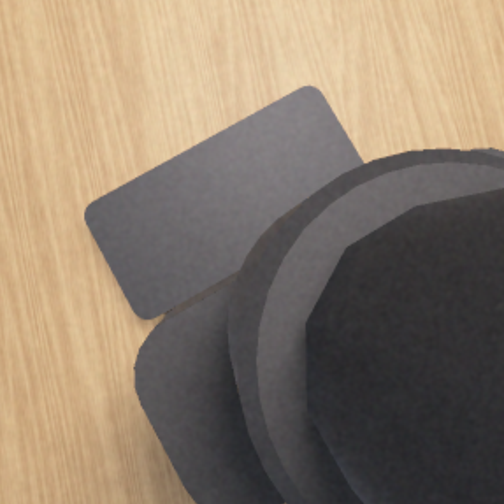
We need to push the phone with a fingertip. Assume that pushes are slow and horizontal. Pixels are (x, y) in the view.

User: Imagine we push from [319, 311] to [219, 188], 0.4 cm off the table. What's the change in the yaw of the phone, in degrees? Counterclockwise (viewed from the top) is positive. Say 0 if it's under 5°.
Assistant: 0
